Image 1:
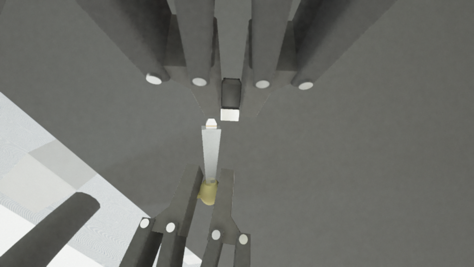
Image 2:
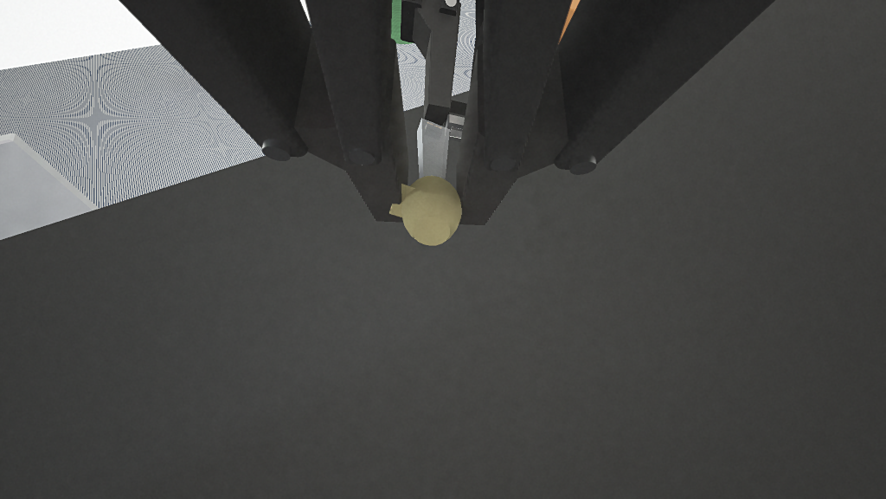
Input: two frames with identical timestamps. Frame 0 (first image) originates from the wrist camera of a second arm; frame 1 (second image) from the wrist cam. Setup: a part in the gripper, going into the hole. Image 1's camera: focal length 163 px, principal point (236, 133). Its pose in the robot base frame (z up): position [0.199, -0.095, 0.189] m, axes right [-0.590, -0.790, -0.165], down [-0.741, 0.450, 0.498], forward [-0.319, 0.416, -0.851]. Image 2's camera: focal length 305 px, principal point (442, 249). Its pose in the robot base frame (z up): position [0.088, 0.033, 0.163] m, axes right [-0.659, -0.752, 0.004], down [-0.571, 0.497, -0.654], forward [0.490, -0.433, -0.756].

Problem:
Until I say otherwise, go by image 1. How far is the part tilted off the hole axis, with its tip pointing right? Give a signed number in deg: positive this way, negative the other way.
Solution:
1

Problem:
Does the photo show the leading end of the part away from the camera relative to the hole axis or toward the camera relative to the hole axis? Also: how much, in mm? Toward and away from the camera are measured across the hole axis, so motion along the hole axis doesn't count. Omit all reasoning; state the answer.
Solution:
toward, 1 mm

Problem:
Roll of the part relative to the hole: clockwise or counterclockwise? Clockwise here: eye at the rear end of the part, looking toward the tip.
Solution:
clockwise

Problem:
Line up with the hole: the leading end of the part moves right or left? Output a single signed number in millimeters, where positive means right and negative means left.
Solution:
11

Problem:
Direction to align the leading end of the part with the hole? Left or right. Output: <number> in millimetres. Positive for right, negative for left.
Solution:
11

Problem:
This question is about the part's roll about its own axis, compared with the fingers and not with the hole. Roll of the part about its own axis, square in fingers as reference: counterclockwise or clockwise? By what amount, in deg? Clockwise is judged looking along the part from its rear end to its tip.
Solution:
clockwise, 19°

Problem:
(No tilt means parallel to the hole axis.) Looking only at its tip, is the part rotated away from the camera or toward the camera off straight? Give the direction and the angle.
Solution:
Away from the camera, 6°

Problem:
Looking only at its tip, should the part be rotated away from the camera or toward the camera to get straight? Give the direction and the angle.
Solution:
Toward the camera, 6°
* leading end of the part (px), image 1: (211, 118)
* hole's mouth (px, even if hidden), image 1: (229, 117)
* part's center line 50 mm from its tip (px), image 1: (210, 181)
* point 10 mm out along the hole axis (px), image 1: (228, 131)
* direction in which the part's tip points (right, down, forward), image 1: [0.08, -0.90, -0.42]
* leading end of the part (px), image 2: (433, 124)
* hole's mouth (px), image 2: (458, 133)
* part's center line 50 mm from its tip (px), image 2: (432, 189)
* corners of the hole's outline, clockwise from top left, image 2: (451, 127), (468, 130), (465, 139), (449, 135)
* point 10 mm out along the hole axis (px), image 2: (459, 145)
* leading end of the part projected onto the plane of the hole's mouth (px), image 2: (433, 124)
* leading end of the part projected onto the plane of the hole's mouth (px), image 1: (211, 118)
